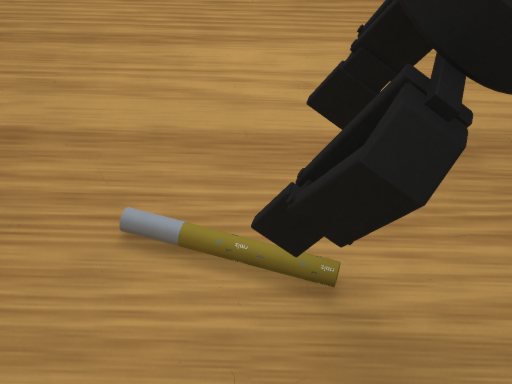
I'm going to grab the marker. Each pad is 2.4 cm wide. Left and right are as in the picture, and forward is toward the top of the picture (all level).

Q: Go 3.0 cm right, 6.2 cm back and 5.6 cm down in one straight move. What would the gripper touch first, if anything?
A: Nothing
